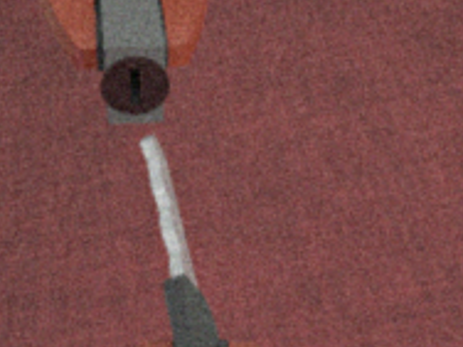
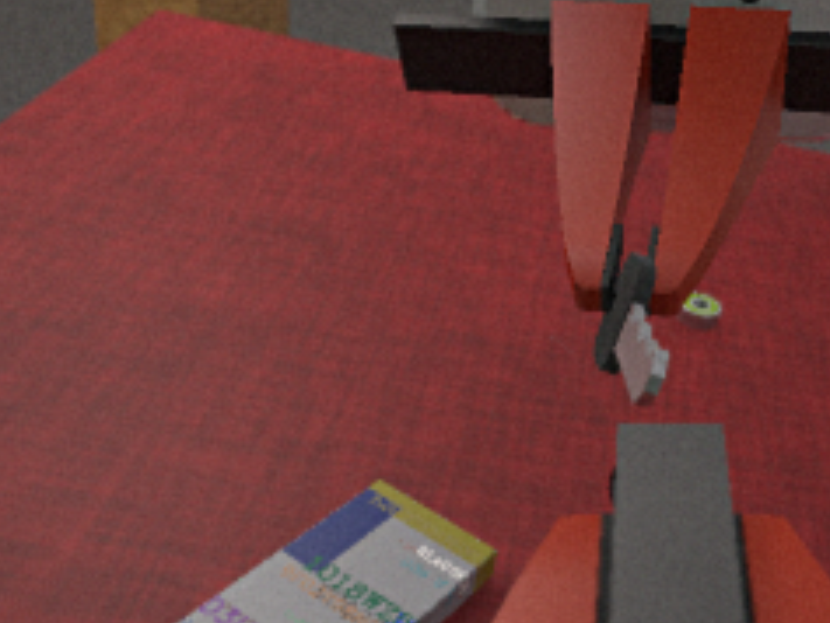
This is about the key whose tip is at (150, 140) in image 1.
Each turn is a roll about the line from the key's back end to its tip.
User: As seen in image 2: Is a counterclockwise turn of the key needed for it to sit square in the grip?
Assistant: yes
